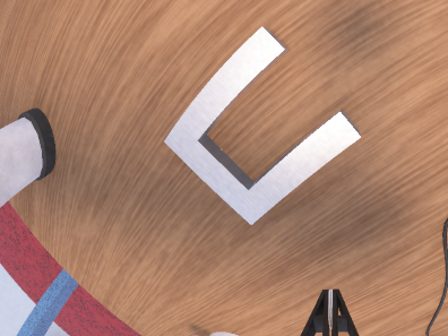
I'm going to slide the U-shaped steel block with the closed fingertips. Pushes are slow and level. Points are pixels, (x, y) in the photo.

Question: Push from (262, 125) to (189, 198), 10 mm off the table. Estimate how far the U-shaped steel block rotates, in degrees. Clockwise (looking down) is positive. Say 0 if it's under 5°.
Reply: 0
